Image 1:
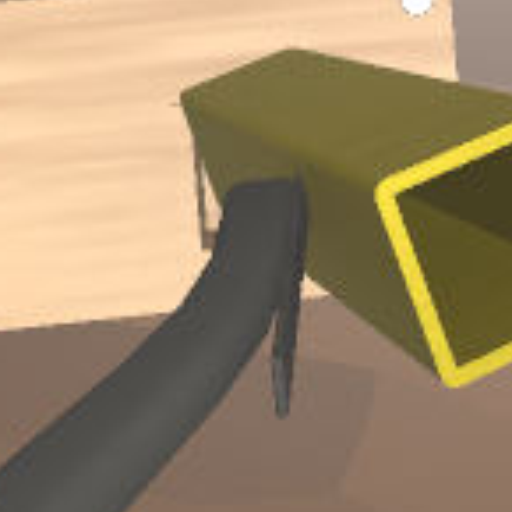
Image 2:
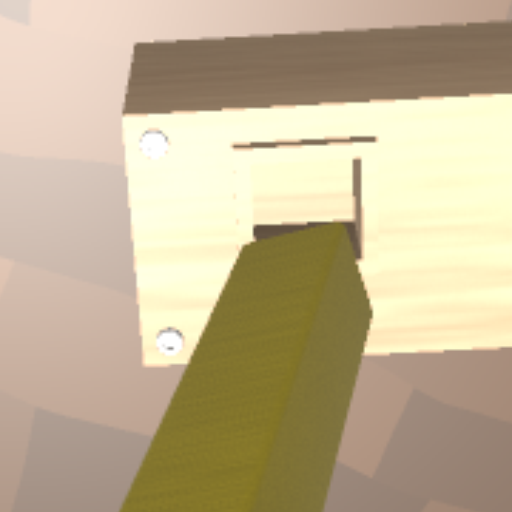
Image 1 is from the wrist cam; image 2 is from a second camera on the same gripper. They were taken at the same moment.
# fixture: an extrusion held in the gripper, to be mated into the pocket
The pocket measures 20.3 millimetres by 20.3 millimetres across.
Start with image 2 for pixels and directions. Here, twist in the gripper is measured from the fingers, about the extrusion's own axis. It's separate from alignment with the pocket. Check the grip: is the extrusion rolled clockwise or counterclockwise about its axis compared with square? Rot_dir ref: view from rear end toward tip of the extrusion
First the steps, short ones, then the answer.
Across its tip, its midline runs from (256, 293) to (359, 269)
Square in the fingers, that would run from (253, 279) to (361, 283)
So it's rolled about 16° counterclockwise
Answer: counterclockwise
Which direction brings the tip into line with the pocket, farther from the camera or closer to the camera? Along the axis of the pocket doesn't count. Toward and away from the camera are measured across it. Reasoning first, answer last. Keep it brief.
Tip at (307, 281), pocket at (307, 212)
Gap along the axis ≈ 10.2 mm
Pushed straight in, it lands at (304, 259)
Its miss has a component of 45.5 px farther from the camera
Scale that way ≈ 4.91 px/mm
Offset = 45.5 / 4.91 = 9.3 mm
Answer: closer
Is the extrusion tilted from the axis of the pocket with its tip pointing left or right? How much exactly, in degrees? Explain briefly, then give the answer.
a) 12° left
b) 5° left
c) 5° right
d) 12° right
Tip at (307, 281)
50 mm back along its center line: (258, 420)
If it were straight, that would be at (325, 417)
The difference has a component of 67.4 px left
At about 6.53 px/mm, that's 67.4 / 6.53 = 10.3 mm
Its rear end leans asin(10.3 / 50) = 12° that way, so its tip points right
Answer: d
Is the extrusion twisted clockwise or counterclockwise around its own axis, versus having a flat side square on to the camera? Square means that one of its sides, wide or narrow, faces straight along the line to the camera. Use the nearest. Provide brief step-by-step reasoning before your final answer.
Across its tip, its midline runs from (256, 293) to (359, 269)
Square to the camera, that would run from (255, 263) to (359, 299)
So it's rolled about 35° counterclockwise
Answer: counterclockwise
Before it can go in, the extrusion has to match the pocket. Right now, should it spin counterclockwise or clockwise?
clockwise
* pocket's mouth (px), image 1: (260, 180)
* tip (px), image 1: (259, 129)
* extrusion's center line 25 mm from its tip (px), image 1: (292, 144)
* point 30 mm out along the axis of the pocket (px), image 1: (256, 211)
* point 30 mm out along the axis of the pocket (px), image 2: (317, 279)
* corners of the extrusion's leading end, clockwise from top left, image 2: (239, 245), (343, 220), (375, 318), (272, 339)
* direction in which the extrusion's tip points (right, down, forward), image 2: [0.21, -0.44, 0.87]
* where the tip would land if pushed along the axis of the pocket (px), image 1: (260, 121)
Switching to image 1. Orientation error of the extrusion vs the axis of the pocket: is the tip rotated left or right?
left
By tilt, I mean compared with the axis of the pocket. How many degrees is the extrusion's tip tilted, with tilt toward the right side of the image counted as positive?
-12°
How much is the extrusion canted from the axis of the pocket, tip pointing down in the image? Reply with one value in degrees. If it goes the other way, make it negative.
2
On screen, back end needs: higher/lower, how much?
Lower, 2°
